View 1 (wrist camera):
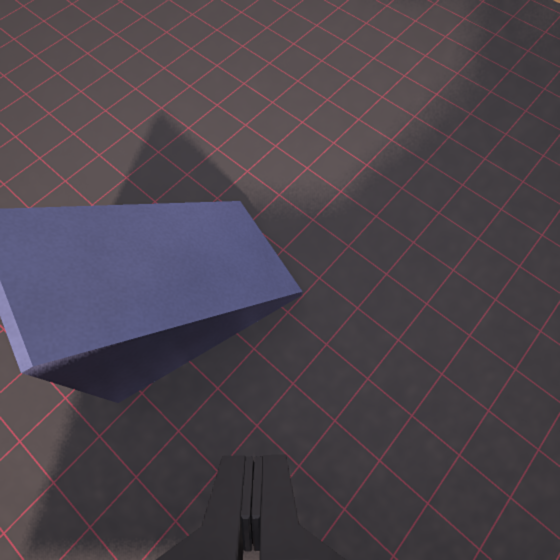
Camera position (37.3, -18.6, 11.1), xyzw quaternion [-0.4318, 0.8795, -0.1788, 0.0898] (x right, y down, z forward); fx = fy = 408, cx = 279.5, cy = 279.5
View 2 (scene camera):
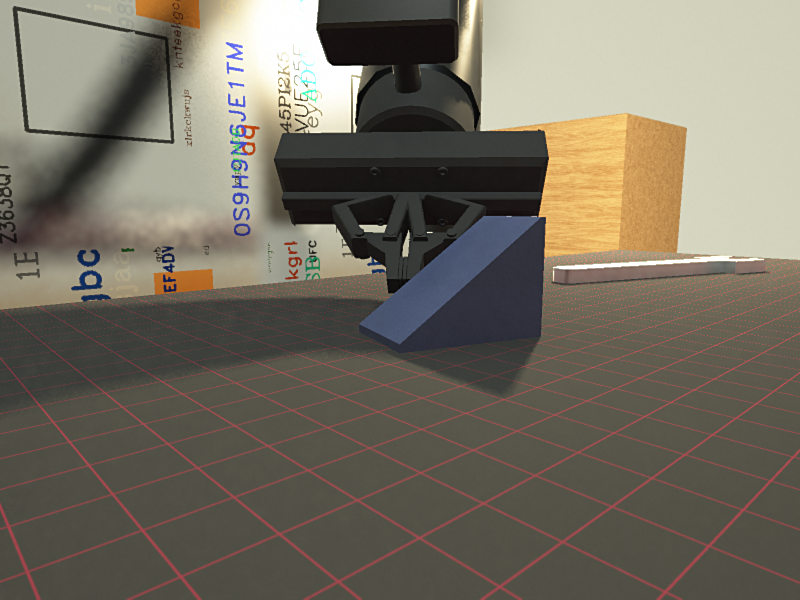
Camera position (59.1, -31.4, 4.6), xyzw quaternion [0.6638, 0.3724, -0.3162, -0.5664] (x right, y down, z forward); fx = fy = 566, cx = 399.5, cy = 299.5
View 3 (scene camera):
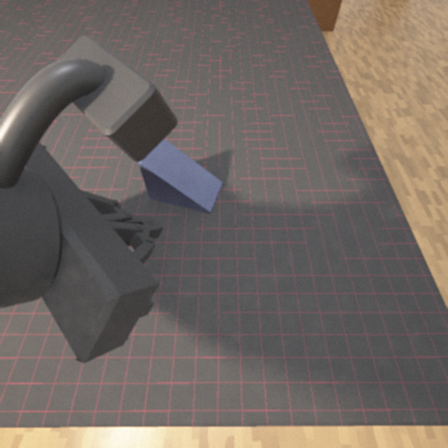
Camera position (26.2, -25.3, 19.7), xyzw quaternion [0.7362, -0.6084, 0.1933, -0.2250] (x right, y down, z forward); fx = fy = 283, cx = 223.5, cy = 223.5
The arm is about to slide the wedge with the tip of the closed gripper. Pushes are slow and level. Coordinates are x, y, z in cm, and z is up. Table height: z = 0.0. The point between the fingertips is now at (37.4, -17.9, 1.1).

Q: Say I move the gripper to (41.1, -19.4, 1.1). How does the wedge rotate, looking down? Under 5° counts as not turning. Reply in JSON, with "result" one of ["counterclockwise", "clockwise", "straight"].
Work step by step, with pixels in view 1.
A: The push goes from (255, 472) to (214, 306).
In view 1, it goes mostly up.
The center of mass is at (143, 289). Projected to the push's height, it's at (147, 295).
The push's line passes right of the center of mass.
Pushing up, right of the center of mass, turns it counterclockwise.
Answer: {"result": "counterclockwise"}
